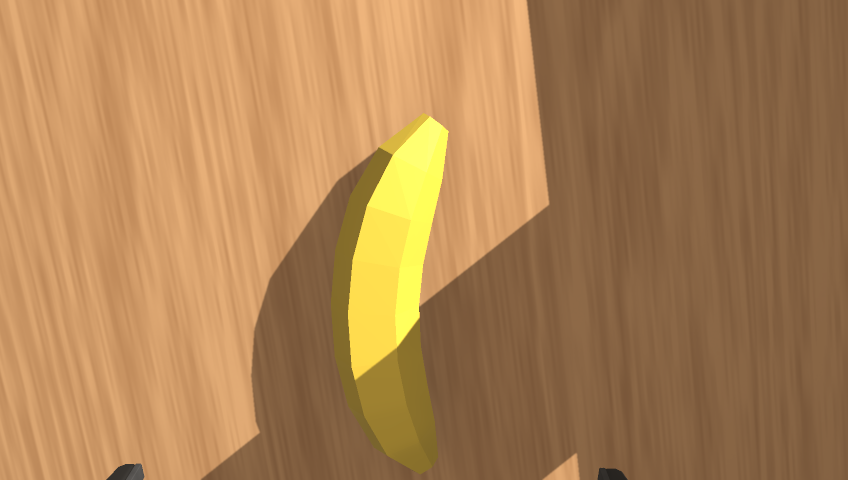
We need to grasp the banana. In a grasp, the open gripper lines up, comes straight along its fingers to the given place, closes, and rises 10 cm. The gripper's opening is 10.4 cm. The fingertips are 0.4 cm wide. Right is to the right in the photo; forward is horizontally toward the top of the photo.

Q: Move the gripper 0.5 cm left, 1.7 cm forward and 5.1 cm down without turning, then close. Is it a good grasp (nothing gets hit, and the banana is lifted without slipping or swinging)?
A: No.
